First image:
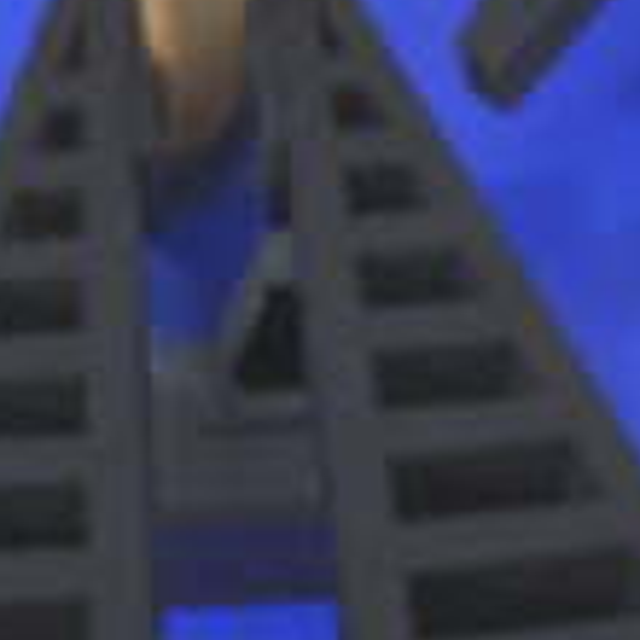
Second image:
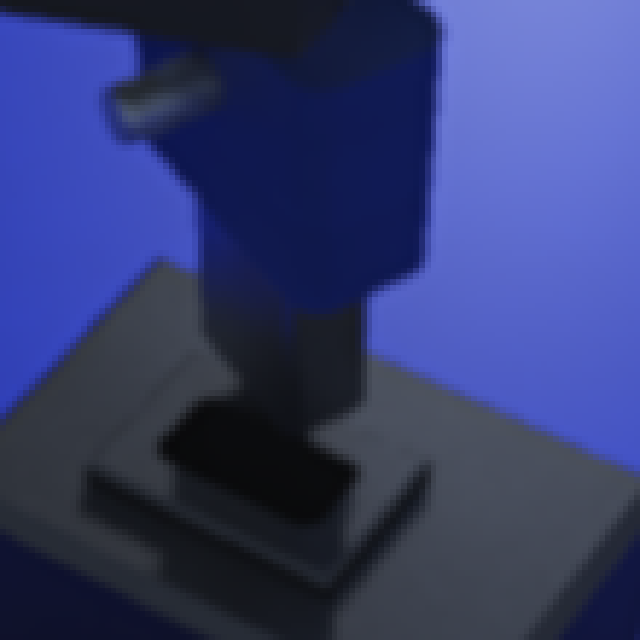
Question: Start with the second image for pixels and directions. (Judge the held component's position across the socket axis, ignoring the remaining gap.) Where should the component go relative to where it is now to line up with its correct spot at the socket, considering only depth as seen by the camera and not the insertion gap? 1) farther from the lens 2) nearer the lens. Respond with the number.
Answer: 2
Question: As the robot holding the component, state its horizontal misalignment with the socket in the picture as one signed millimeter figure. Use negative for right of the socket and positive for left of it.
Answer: -1.5 mm
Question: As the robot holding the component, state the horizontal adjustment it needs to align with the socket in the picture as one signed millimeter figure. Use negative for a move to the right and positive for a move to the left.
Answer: +1.5 mm
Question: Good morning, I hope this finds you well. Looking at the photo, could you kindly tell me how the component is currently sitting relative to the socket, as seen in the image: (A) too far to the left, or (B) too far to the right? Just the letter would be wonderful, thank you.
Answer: B
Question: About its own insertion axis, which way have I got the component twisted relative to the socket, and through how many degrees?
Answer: Clockwise, through 26 degrees.
